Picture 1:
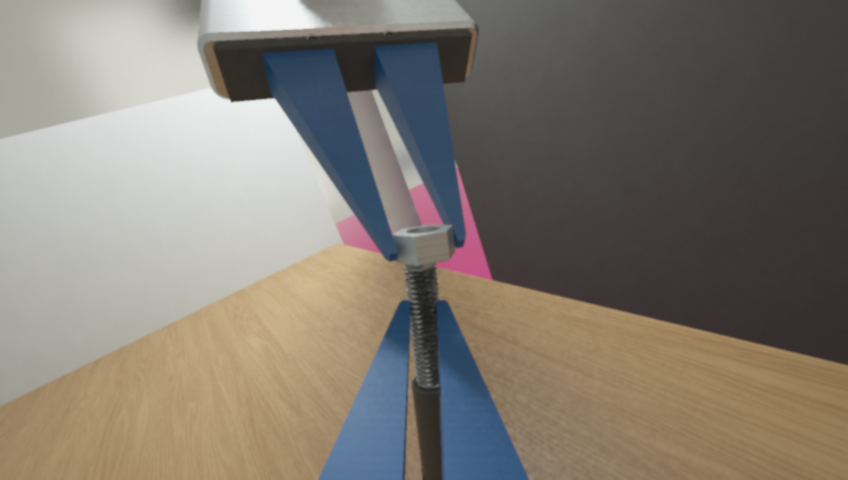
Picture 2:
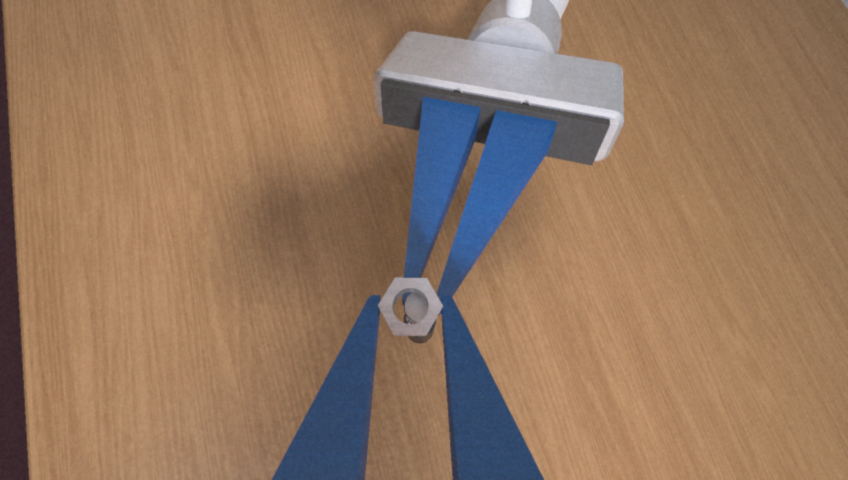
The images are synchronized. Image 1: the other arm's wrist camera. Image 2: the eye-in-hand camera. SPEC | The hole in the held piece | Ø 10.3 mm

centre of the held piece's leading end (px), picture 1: [426, 257]
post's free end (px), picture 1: [419, 264]
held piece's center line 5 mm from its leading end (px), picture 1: [424, 241]
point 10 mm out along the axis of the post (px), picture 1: [416, 231]
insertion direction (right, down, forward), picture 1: [0.10, 0.97, 0.23]
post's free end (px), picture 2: [419, 306]
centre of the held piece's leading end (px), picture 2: [410, 308]
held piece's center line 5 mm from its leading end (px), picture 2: [410, 307]
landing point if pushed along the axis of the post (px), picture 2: [411, 309]
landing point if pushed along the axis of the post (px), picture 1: [426, 261]
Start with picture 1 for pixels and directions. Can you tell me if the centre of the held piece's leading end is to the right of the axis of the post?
yes
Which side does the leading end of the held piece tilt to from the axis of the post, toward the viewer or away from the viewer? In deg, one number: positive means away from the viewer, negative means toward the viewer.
-2
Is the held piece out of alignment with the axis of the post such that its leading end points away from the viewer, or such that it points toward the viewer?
toward
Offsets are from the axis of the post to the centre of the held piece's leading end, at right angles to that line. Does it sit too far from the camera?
Yes.
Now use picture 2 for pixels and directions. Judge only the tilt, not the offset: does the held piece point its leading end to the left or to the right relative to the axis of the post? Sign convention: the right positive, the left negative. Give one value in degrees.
0
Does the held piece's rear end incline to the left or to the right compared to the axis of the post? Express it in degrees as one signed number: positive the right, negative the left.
0
